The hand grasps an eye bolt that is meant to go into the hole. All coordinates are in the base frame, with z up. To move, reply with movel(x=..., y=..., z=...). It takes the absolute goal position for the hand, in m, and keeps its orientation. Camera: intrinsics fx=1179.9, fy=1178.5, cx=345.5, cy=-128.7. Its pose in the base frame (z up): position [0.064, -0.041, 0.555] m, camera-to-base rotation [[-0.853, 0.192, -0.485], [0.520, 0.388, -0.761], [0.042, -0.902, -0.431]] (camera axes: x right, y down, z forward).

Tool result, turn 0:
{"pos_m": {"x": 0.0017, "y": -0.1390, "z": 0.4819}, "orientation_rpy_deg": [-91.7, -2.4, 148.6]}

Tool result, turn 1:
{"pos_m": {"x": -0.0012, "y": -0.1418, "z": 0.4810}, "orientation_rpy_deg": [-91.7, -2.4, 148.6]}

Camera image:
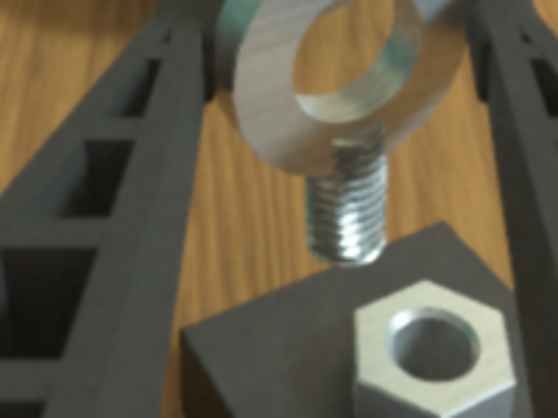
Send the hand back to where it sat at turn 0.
movel(x=0.0017, y=-0.1390, z=0.4819)

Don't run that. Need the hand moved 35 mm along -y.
movel(x=-0.0012, y=-0.1768, z=0.4810)
